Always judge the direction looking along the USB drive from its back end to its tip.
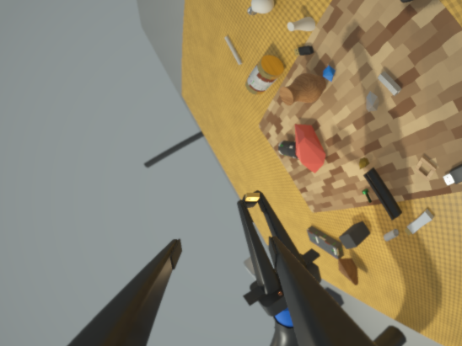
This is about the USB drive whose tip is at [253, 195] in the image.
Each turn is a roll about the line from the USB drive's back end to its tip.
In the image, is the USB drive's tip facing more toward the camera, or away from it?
toward
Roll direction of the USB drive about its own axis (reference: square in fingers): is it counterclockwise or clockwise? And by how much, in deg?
29° counterclockwise
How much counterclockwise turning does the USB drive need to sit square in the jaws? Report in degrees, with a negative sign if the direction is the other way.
-29
